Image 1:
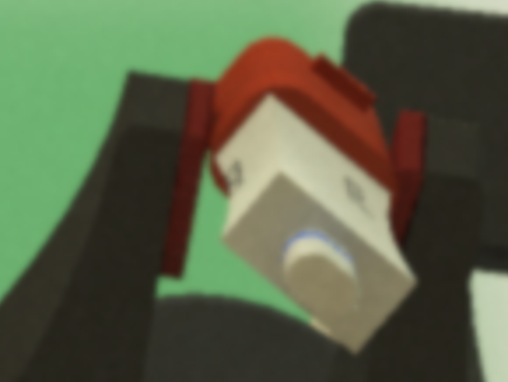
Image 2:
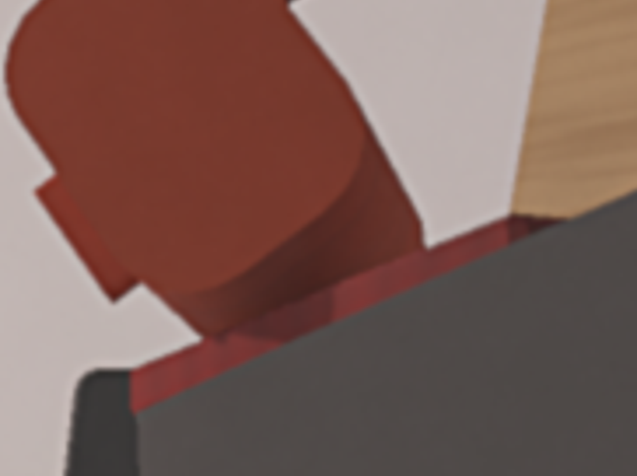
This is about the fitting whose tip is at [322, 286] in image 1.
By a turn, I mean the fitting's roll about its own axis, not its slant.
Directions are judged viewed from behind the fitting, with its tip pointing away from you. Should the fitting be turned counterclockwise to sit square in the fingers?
no
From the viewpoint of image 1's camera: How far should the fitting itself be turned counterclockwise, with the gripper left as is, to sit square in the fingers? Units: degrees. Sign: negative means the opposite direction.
32
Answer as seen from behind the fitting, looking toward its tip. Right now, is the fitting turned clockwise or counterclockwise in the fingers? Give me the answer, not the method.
counterclockwise
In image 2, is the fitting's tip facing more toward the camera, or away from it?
away
